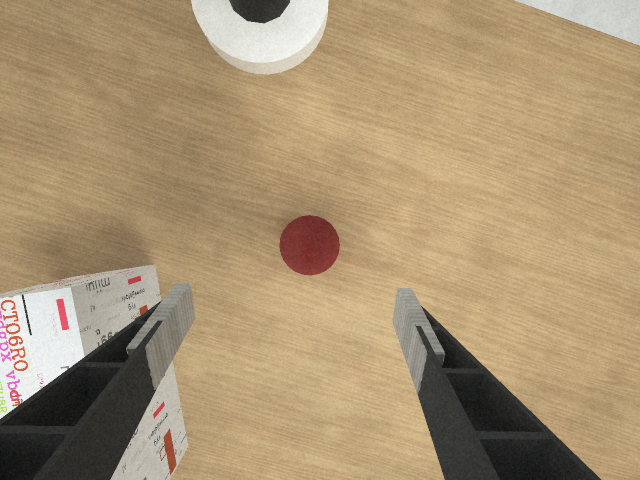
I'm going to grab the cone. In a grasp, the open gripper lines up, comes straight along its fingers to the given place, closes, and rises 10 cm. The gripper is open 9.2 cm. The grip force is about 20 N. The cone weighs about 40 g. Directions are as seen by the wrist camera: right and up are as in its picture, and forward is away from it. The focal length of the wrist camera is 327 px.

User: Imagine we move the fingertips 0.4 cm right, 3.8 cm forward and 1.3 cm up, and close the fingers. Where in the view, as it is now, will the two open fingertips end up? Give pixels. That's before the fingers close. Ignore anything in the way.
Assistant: (227, 265) and (387, 269)

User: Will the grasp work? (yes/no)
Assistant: yes

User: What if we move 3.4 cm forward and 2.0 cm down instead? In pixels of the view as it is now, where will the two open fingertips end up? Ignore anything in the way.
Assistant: (216, 325) and (380, 328)

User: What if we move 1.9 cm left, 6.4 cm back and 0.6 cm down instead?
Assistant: (23, 372) and (377, 378)
